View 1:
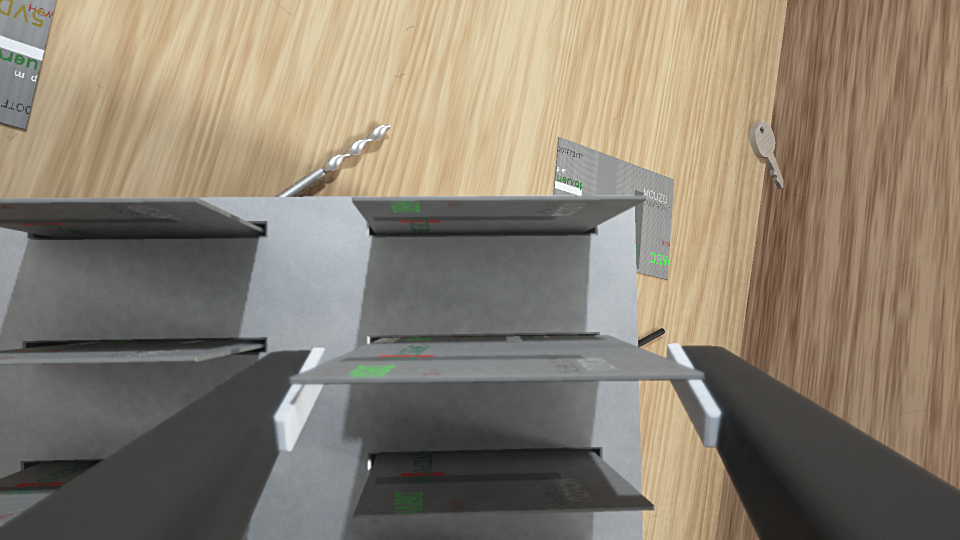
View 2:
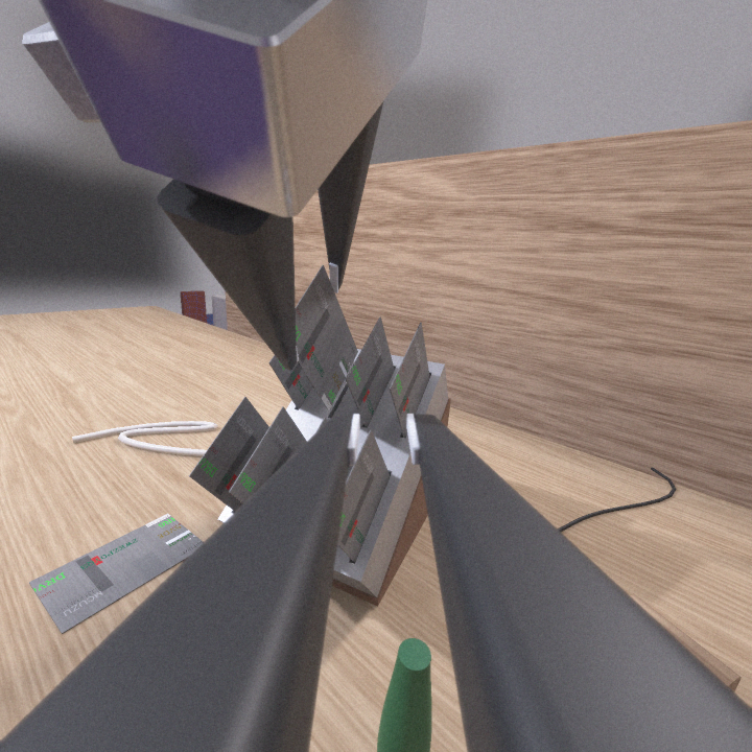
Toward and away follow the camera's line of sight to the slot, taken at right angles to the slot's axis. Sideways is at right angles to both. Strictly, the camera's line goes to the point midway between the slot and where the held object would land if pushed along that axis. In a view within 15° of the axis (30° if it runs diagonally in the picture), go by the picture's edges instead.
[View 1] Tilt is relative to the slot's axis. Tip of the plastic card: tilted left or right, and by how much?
Right by 4°
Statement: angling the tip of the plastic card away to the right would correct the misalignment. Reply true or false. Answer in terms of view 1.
false
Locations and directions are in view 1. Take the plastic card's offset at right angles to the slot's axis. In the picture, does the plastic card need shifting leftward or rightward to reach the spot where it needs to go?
It needs shifting leftward.
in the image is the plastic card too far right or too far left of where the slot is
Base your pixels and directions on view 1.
too far right
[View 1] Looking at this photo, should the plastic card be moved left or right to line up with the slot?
It should be moved left.
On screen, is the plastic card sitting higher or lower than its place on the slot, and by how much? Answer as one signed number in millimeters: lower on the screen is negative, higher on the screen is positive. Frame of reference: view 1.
+1.2 mm
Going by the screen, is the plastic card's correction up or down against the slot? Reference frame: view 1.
The correction is down on the screen.
